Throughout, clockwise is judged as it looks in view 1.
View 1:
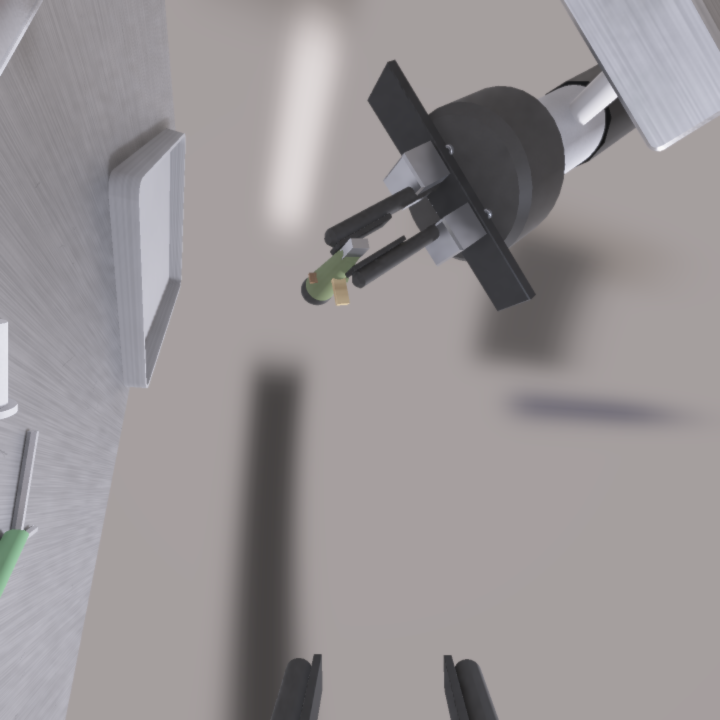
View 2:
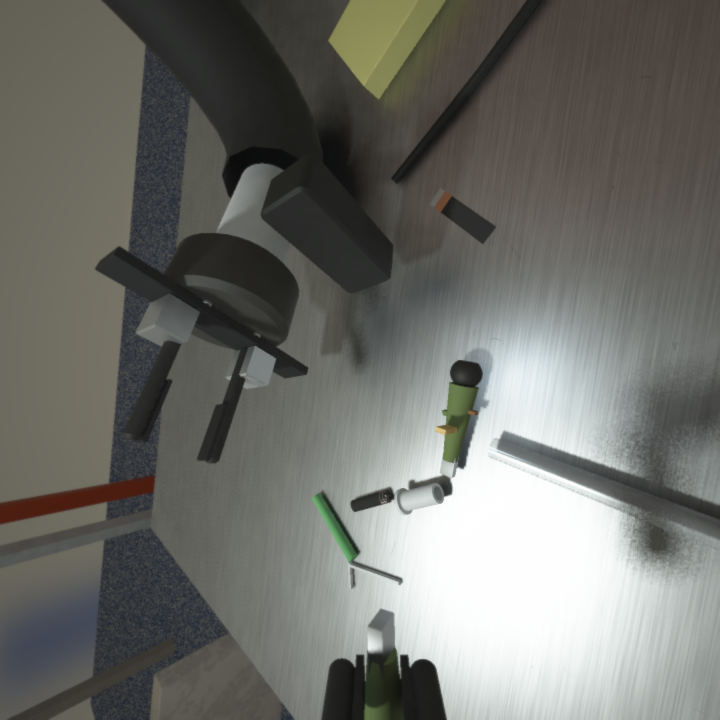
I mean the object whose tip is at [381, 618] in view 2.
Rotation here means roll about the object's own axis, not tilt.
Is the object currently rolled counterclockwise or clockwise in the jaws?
Clockwise
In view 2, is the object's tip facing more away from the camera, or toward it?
Toward
